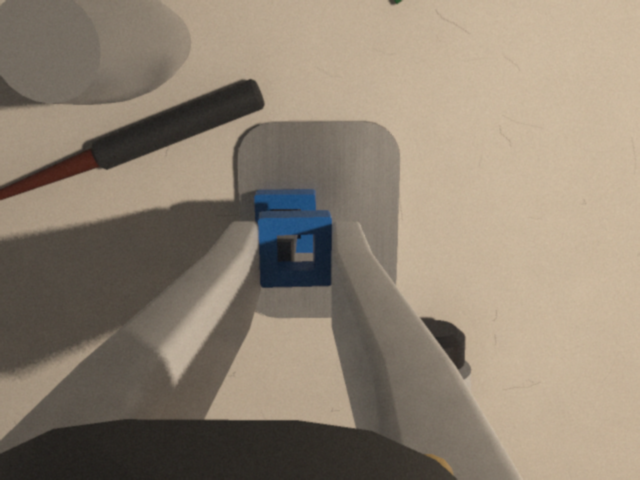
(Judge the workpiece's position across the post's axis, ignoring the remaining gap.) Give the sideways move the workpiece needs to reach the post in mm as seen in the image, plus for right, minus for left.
-3.5 mm

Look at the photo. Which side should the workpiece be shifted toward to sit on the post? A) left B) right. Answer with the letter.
A

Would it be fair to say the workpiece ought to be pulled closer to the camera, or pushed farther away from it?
pushed

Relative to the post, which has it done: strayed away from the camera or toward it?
toward
